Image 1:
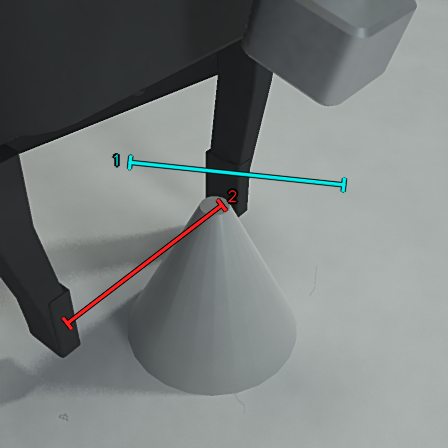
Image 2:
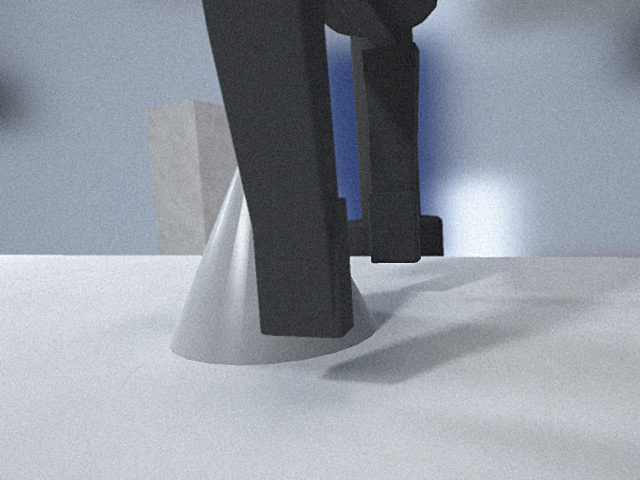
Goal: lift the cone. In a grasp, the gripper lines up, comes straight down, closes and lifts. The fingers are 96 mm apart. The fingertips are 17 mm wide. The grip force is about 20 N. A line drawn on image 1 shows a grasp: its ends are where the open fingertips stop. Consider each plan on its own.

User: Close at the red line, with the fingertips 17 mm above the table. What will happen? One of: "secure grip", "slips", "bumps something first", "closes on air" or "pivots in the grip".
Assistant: slips

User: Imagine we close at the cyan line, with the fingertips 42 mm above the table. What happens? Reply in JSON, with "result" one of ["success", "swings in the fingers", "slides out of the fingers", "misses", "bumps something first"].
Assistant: {"result": "misses"}
